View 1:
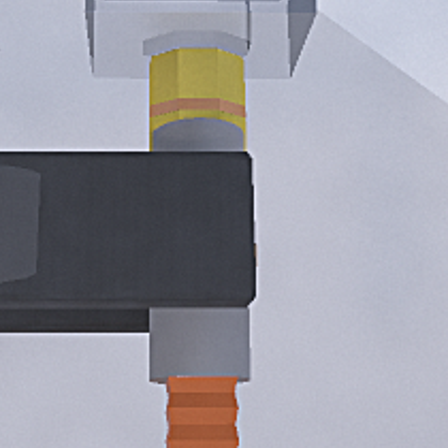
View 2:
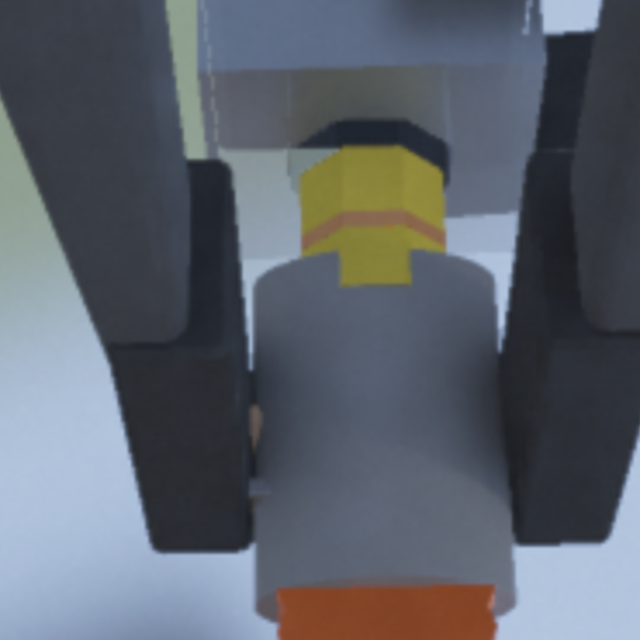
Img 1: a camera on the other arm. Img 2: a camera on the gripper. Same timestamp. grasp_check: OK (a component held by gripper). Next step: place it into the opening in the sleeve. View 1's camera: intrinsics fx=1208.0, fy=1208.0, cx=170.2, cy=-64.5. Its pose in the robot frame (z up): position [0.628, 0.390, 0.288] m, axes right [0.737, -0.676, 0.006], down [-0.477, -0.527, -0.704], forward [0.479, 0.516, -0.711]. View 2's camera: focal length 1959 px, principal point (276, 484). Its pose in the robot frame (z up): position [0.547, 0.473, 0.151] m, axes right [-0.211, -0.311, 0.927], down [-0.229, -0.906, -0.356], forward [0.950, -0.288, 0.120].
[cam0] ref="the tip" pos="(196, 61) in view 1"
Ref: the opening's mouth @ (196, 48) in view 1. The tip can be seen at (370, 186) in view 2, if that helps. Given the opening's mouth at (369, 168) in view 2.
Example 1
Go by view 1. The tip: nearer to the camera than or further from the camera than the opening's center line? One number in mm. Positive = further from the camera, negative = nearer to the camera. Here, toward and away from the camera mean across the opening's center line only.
0
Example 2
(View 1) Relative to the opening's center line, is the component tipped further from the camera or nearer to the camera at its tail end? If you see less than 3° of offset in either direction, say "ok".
ok
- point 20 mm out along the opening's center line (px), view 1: (198, 229)
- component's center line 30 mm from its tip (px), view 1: (199, 345)
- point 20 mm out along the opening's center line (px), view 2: (378, 406)
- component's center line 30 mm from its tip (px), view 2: (383, 559)
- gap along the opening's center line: 2 mm
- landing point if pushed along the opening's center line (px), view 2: (369, 168)
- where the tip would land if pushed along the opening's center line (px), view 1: (196, 48)
